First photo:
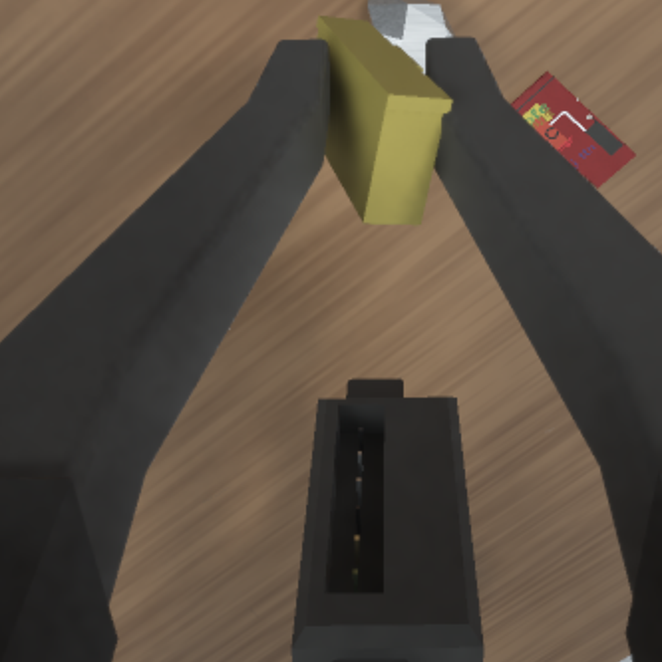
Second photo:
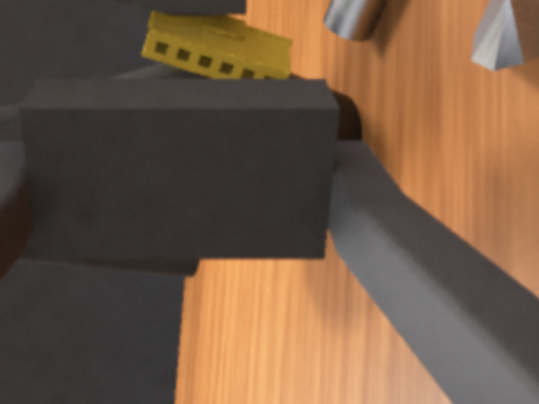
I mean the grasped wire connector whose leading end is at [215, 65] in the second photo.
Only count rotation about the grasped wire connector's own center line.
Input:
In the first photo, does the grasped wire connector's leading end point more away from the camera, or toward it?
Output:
away
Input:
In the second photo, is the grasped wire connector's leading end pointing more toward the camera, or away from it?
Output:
toward
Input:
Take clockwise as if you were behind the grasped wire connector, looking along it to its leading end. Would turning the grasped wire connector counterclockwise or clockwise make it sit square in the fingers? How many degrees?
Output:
clockwise, 18°
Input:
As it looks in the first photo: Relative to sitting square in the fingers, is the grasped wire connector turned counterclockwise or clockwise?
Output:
counterclockwise
